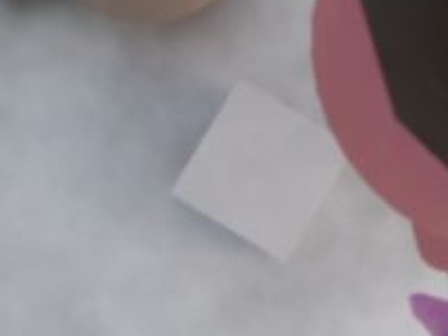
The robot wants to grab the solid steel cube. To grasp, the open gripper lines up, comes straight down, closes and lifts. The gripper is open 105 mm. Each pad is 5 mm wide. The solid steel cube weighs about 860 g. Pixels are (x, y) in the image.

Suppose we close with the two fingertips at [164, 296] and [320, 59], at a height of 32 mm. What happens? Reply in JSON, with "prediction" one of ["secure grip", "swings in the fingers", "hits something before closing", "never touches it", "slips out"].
{"prediction": "secure grip"}
